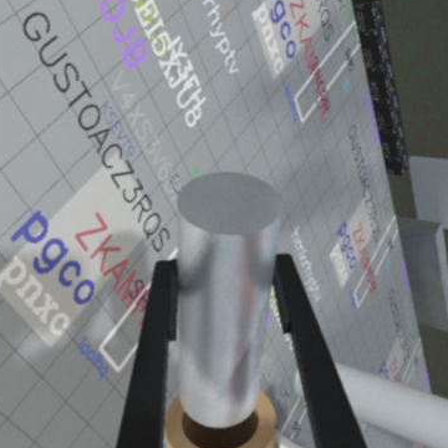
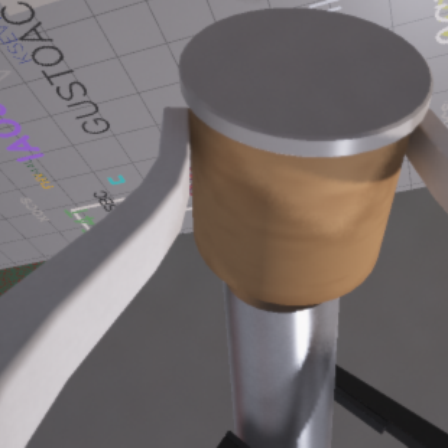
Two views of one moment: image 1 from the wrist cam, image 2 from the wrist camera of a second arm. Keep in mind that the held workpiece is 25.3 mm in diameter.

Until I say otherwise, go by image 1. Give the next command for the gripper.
Tilt the held workpiece's rear end 4 deg to the left and 7 deg away from the viewer, pivoting on its tip. Then push it straight in.
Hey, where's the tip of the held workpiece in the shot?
(219, 392)
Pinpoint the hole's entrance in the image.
(220, 419)
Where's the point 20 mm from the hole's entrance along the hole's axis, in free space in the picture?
(218, 376)
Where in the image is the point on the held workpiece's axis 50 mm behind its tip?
(225, 282)
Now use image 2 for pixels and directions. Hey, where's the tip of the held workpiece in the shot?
(280, 266)
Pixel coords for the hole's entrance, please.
(284, 225)
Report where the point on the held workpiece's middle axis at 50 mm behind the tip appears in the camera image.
(282, 409)
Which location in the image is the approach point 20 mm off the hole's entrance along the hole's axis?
(277, 286)
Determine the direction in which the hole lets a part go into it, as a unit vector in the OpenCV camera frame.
[-0.02, -0.82, -0.58]
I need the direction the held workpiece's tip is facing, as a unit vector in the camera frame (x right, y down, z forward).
[-0.08, -0.88, -0.47]
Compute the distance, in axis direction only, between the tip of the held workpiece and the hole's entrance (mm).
12.9 mm
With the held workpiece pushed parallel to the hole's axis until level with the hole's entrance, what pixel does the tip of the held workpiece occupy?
(284, 225)
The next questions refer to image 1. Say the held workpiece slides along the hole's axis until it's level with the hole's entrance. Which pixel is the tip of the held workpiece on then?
(220, 419)
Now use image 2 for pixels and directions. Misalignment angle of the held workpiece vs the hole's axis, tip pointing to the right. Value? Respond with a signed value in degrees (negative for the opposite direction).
-5
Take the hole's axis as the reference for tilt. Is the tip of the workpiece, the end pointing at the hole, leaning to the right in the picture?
No
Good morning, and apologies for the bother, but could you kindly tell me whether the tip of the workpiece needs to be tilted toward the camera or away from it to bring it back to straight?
Toward
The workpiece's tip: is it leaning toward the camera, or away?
away
